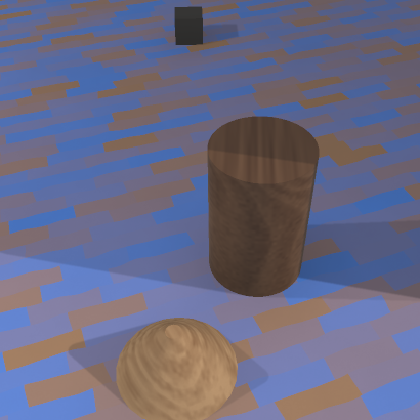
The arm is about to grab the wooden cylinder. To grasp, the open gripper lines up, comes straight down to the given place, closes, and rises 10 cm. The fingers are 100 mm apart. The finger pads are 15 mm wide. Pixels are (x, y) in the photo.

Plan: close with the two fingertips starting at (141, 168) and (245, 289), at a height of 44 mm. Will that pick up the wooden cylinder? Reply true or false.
false
